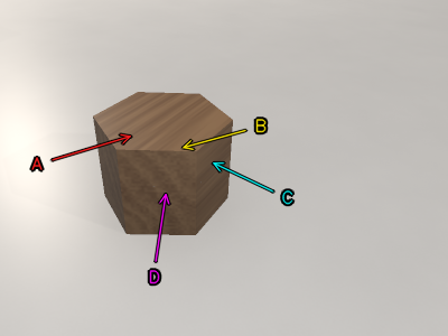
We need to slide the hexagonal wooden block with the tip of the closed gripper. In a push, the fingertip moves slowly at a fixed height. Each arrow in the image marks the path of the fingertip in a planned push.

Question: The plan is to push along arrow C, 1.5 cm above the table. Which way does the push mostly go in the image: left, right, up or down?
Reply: left

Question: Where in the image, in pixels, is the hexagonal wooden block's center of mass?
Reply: [165, 159]

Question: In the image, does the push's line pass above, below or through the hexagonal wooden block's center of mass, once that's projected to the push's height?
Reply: Above it

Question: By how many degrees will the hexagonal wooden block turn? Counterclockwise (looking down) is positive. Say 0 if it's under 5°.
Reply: 16
